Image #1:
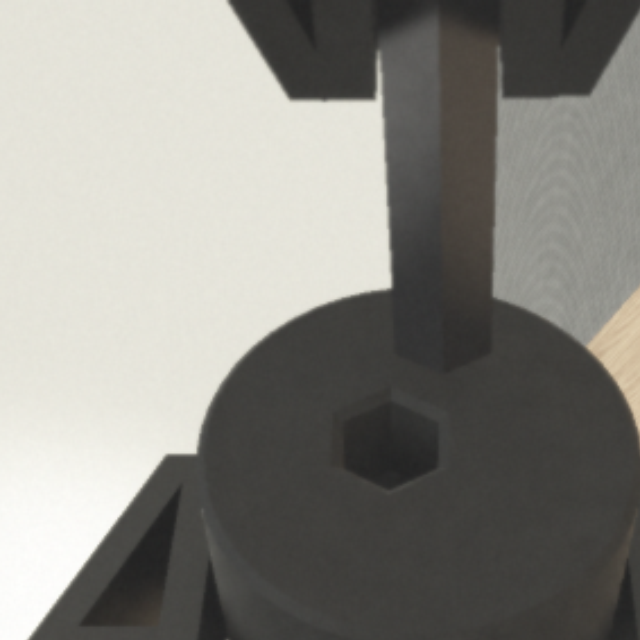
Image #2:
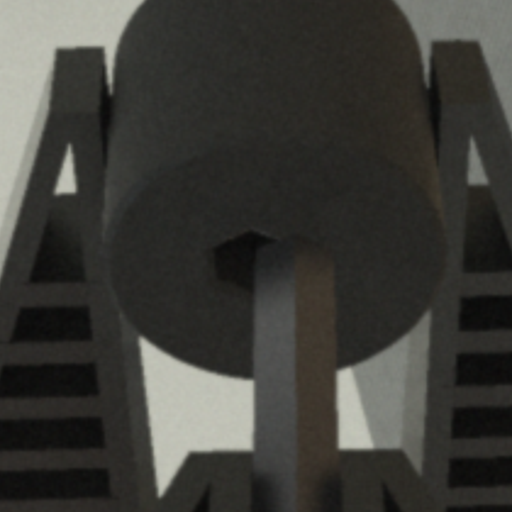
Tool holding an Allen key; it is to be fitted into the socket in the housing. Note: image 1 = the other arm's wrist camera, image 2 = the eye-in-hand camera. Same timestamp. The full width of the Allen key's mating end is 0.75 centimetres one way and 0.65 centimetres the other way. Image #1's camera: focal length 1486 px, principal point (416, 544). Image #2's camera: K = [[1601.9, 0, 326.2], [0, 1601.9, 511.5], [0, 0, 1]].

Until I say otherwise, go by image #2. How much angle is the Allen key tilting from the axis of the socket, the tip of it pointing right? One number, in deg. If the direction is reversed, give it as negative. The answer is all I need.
1.5
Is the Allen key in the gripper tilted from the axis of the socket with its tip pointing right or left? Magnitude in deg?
1.5° right
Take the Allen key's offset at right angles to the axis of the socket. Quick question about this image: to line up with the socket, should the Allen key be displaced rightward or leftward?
It should be displaced leftward.
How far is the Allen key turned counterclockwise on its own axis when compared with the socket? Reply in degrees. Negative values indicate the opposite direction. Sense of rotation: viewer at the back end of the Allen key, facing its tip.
0.0
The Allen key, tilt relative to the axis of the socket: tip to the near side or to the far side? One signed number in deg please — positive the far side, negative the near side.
2.6
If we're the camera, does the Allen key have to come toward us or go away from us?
away from us
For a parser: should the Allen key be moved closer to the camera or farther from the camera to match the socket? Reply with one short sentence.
It should be moved farther from the camera.
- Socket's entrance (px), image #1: (390, 439)
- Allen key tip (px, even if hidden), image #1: (443, 338)
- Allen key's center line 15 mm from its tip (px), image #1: (440, 161)
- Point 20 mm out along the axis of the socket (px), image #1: (385, 226)
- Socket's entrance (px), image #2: (252, 266)
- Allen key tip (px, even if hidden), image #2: (294, 263)
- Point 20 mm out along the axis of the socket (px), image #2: (256, 439)
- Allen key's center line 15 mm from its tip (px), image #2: (295, 391)
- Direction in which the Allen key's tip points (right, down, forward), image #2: [-0.02, -0.77, 0.64]
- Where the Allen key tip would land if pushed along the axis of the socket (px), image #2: (292, 224)
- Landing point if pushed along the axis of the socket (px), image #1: (441, 383)
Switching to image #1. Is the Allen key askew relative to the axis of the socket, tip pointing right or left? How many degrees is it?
1.5° right
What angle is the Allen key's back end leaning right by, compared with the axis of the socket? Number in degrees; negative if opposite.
-1.5
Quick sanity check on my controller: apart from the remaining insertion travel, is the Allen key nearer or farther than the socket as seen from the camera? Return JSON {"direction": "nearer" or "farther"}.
{"direction": "farther"}
